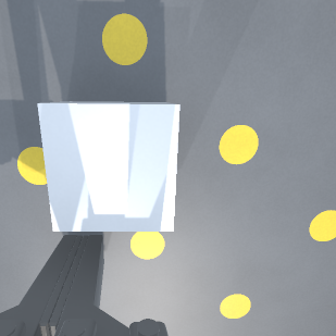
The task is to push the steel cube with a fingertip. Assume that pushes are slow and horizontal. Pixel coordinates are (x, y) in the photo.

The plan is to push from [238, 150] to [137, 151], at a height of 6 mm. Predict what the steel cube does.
It slides along with almost no turn.

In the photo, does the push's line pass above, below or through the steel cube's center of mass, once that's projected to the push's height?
Through it

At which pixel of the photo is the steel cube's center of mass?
[116, 159]

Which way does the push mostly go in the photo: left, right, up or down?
left
